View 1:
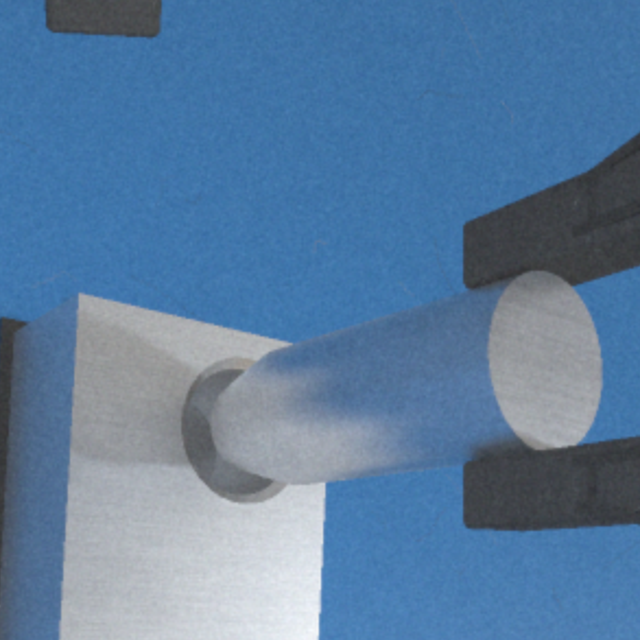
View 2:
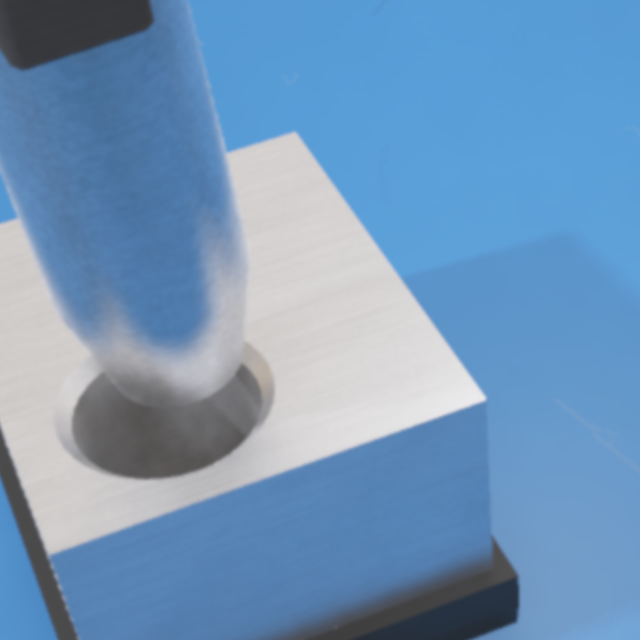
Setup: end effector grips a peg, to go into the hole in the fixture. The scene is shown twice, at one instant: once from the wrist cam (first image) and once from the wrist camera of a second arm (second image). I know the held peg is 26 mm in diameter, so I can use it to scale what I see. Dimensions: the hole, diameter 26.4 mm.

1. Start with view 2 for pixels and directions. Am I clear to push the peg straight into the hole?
Not yet. Tilt the peg's tail end 3° right, pivoting on its tip. Shift the peg 3 mm left and 1 mm towards the camera. Then slide it straight in.
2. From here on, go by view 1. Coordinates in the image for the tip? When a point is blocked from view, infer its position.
[246, 427]
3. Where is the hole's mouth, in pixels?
[245, 430]
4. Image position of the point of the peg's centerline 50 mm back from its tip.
[431, 387]
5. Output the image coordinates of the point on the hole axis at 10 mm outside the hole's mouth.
[272, 424]
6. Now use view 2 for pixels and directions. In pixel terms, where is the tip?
[178, 360]
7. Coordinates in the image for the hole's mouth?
[164, 399]
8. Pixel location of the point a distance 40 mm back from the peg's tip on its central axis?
[97, 105]
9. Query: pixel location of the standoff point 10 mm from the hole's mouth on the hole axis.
[150, 343]
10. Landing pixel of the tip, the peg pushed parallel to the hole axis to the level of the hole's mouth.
[184, 390]
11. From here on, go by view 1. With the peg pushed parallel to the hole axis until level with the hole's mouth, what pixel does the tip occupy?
[232, 430]
